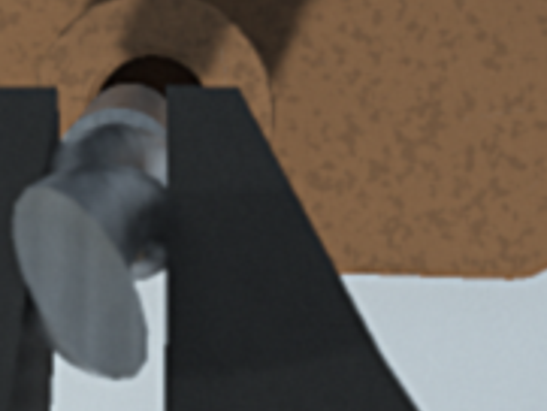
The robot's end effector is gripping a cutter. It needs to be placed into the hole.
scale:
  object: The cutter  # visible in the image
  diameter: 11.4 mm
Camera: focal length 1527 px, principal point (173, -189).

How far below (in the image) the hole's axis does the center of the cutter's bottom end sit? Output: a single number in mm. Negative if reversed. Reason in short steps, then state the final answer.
Leading end at (129, 135), hole at (152, 114)
Gap along the axis ≈ 10.0 mm
Pushed straight in, it lands at (132, 128)
Its miss has a component of 13.5 px down in the image
Scale that way ≈ 8.55 px/mm
Offset = 13.5 / 8.55 = 1.6 mm
So: 1.6
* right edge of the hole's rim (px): (211, 114)
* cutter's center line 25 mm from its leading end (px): (122, 157)
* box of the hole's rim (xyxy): [93, 55, 210, 174]
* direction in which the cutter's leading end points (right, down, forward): [0.00, 0.12, 0.99]
